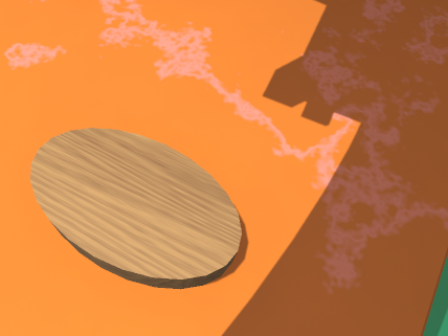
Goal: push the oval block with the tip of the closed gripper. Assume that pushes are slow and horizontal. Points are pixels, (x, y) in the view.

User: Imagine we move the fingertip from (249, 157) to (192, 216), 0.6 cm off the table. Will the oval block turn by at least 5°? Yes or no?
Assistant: Yes
